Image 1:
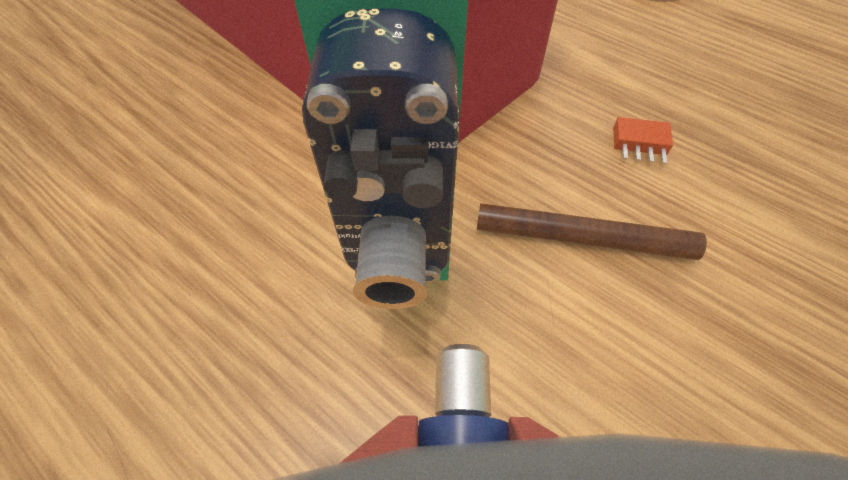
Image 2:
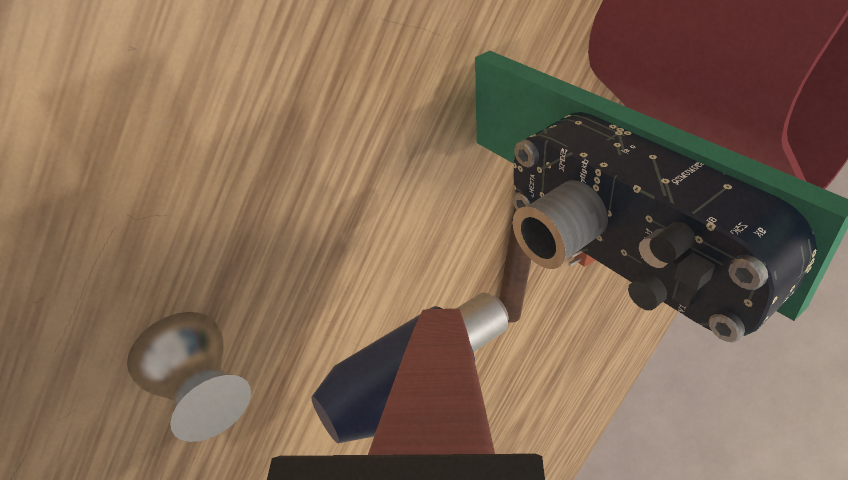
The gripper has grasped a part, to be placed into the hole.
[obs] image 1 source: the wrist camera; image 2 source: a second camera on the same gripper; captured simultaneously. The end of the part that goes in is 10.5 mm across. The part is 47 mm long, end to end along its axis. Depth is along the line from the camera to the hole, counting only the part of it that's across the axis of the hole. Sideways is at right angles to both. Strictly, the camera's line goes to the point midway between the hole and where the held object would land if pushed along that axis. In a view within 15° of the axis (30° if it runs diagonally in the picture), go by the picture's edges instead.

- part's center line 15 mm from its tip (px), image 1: [463, 429]
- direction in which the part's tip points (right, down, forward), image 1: [0.03, -0.86, 0.51]
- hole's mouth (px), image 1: [390, 293]
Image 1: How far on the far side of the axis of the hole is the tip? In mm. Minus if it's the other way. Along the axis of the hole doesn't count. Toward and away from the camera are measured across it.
0.3
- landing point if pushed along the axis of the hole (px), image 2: [533, 283]
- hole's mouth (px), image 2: [538, 238]
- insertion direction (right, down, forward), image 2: [0.78, -0.46, 0.43]
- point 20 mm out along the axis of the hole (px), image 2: [472, 281]
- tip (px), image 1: [462, 349]
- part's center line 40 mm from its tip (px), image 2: [352, 401]
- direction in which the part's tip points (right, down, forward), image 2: [0.80, -0.42, 0.42]
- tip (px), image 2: [497, 309]
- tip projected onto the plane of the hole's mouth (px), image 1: [460, 294]
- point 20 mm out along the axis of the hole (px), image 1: [384, 387]
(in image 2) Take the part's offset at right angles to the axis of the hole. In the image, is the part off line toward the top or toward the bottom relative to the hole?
Toward the bottom
